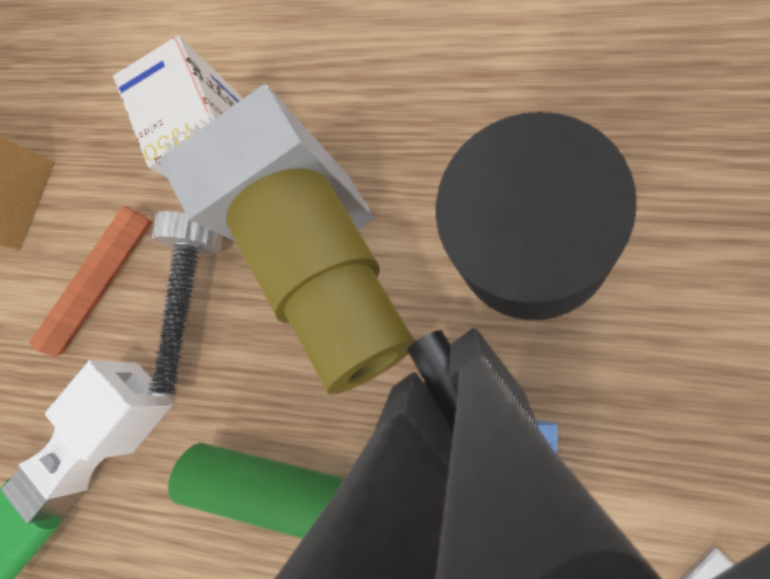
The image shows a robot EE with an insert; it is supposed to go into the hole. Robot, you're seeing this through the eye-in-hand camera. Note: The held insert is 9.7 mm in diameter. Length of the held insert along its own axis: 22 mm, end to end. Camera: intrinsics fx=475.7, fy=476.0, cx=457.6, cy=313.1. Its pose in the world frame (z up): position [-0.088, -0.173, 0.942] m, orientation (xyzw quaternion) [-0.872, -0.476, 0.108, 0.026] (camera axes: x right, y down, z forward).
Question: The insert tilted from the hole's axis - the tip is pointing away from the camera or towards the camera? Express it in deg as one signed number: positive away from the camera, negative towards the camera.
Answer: 2

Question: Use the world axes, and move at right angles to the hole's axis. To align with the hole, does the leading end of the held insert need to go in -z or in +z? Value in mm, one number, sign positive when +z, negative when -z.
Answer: 4.7

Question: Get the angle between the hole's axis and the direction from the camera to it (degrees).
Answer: 78°

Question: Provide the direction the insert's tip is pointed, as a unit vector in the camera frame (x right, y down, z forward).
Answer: [-0.51, -0.83, 0.25]

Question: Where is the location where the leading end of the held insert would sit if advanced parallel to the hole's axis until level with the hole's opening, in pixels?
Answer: [424, 339]

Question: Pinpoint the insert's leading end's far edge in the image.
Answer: [426, 345]

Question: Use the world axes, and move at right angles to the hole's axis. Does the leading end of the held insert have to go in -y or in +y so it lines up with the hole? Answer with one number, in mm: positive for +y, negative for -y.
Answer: -12.7

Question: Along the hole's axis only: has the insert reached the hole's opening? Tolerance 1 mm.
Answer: yes

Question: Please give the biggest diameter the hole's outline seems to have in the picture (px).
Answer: 51 px

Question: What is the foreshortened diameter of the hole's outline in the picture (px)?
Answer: 10 px

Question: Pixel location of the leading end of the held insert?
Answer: [424, 341]

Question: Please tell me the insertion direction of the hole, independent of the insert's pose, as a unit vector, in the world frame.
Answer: [-1.00, 0.00, 0.00]

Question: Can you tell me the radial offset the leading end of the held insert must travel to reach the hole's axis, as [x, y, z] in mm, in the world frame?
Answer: [0.0, -12.7, 4.7]

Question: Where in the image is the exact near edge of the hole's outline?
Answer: [369, 364]

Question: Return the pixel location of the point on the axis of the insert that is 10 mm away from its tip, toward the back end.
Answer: [445, 377]

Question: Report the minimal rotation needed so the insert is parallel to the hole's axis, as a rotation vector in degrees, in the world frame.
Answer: [0, 2, 1]

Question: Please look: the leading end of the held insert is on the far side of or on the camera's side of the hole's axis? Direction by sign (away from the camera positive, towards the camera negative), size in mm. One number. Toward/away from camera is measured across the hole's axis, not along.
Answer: 1.9

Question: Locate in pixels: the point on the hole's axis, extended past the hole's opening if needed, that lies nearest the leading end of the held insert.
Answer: [373, 369]

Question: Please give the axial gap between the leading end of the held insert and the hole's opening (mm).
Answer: 0.4 mm

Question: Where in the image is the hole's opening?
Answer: [373, 368]
